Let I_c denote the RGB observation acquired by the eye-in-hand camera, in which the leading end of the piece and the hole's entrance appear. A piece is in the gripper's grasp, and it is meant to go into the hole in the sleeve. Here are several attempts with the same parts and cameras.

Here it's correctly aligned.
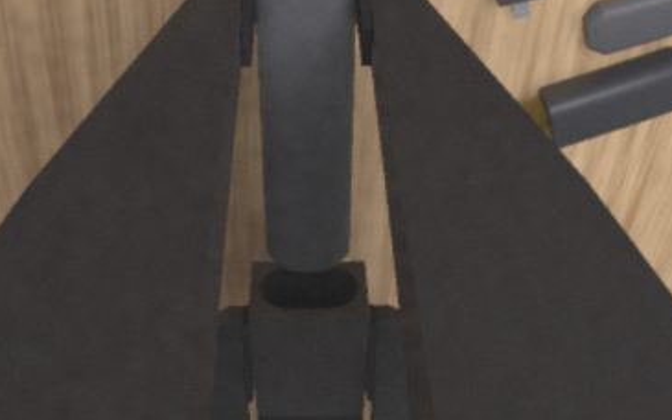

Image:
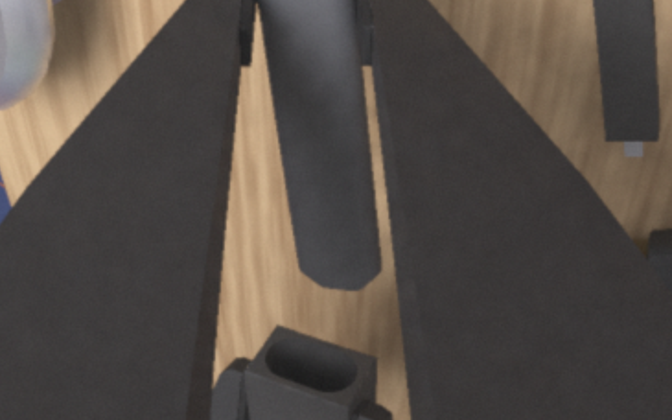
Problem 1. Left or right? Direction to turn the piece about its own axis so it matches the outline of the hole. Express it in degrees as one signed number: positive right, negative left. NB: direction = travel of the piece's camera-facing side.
-9
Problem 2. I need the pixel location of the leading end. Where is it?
(342, 282)
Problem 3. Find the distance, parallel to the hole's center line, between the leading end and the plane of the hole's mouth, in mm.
25.3 mm
